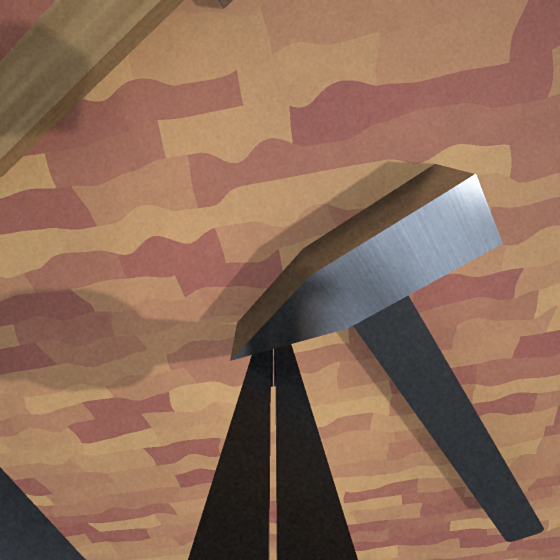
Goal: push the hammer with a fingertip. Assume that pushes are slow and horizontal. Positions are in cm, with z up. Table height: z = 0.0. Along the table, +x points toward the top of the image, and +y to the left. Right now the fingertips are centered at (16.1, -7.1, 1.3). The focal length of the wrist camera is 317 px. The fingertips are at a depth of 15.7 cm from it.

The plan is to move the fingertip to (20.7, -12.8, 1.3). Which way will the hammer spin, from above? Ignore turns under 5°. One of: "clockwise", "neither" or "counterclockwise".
neither

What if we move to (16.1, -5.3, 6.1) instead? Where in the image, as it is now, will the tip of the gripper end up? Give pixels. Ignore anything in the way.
(223, 440)

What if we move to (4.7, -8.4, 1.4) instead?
(294, 493)
